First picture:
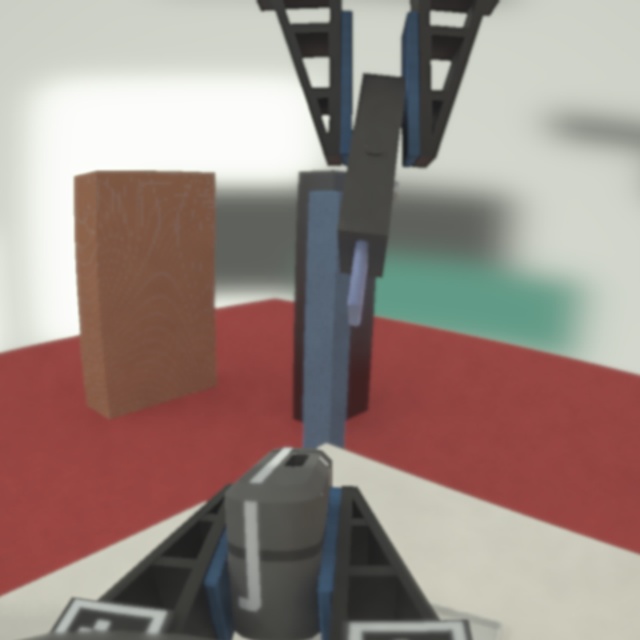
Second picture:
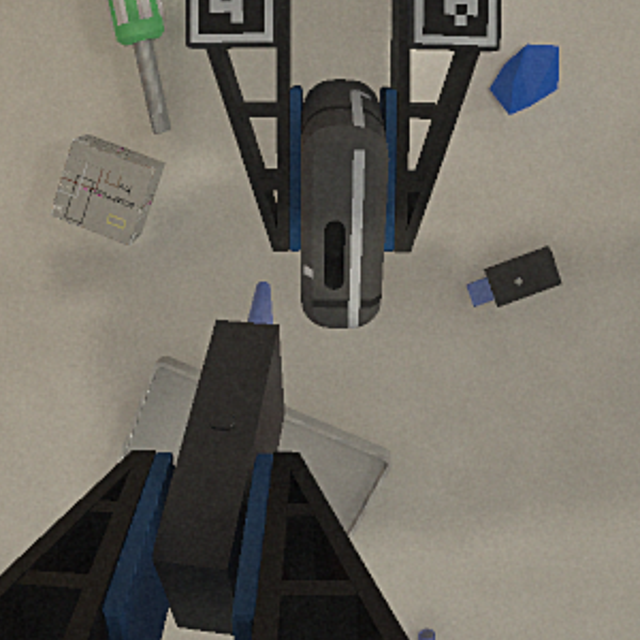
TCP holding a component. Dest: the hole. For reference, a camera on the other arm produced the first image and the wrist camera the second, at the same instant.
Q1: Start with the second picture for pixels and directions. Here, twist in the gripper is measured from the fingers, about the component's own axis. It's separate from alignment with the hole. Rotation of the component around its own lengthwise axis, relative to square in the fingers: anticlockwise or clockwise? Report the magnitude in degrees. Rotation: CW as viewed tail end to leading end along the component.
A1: 0°
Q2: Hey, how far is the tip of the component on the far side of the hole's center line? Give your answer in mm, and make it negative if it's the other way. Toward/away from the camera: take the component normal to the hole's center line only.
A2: -6.4
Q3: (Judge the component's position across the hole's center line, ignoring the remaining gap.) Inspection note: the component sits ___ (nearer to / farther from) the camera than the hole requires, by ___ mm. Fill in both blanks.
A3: Nearer to, 6.4 mm
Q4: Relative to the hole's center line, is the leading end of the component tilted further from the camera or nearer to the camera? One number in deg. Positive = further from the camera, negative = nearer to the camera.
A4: -11
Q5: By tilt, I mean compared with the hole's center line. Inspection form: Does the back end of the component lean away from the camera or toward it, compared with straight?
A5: The back end leans 11° away from the camera.
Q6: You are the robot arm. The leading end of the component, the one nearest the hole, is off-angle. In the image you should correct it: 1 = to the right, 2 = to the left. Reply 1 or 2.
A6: 2
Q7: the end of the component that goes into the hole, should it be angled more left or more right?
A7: left
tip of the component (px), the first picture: (353, 315)
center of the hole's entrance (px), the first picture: (297, 460)
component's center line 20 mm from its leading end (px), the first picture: (367, 216)
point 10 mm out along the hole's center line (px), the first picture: (296, 408)
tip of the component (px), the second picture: (265, 310)
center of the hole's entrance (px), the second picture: (334, 256)
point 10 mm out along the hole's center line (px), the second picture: (335, 286)
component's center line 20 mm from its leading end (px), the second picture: (241, 415)
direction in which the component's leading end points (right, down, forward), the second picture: [0.14, -0.72, 0.67]
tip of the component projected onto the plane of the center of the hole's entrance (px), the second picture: (273, 224)
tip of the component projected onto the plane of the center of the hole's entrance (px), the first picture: (353, 466)
